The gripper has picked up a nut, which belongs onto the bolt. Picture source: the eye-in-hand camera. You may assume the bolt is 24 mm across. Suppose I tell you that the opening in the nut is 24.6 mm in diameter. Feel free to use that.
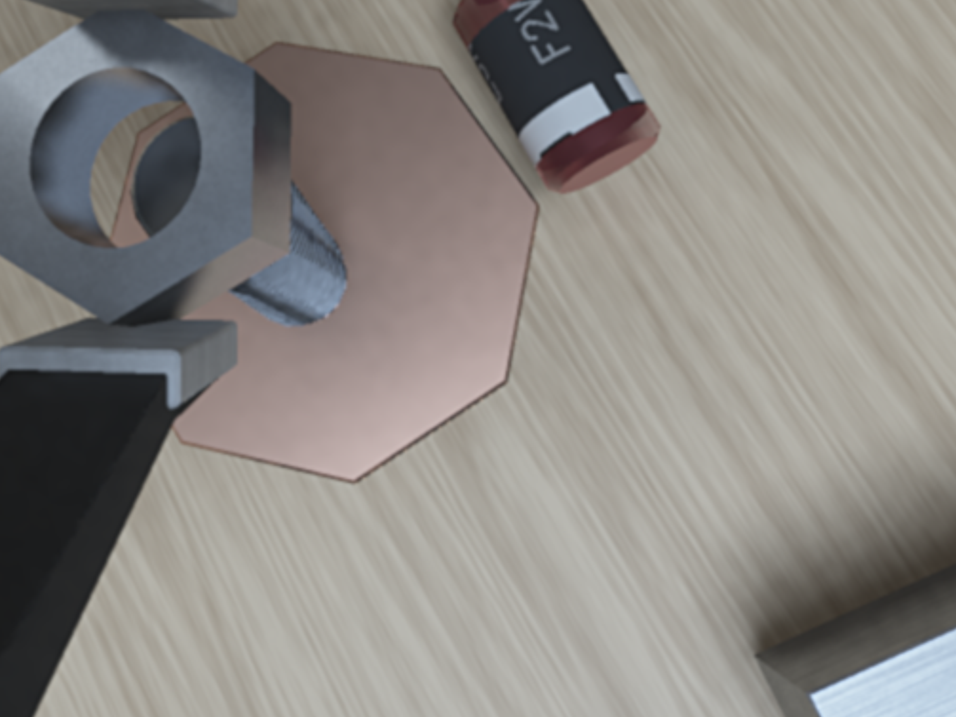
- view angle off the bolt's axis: 19.4°
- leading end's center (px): (166, 181)
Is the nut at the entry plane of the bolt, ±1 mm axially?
no
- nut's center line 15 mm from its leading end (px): (129, 163)
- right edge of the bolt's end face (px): (268, 180)
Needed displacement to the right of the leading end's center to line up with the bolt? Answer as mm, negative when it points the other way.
3
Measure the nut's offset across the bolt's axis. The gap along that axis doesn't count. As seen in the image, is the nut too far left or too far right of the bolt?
Too far left
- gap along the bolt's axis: 10 mm
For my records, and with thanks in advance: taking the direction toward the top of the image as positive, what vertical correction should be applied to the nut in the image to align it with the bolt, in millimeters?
+2 mm
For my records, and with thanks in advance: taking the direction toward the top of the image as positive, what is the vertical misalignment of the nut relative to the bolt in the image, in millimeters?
-2 mm
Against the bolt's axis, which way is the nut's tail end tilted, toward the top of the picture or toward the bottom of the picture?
down
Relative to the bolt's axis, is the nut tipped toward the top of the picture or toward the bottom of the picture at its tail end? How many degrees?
4.0° down
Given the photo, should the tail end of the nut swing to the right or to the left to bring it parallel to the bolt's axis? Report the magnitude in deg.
4.6° right
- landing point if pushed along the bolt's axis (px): (183, 196)
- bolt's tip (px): (200, 182)
